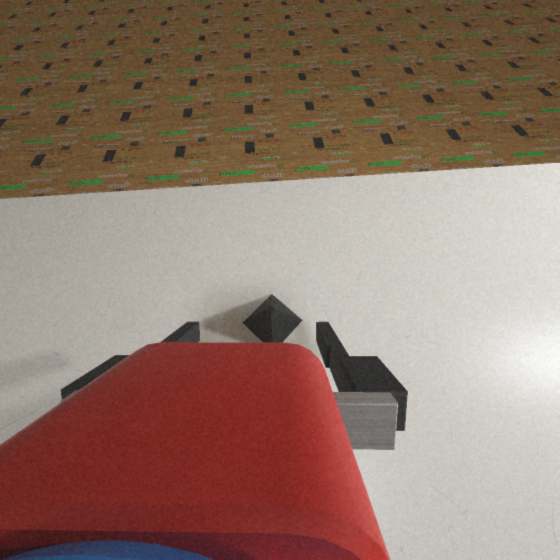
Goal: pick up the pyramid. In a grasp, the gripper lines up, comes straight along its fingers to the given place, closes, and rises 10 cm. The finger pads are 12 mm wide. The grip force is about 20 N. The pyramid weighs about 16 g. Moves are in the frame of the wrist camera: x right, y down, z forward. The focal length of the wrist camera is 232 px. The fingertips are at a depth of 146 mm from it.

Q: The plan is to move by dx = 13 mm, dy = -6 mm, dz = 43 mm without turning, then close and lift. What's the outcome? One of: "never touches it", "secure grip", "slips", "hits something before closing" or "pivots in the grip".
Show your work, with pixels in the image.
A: Open fingertips: (234, 312) and (323, 312)
Their height above the table: 20 mm
Way in: clear.
The fingers overlap it by 12 mm from their tips.
They meet a corner or a slope.
That's too steep for friction to hold.
Answer: slips
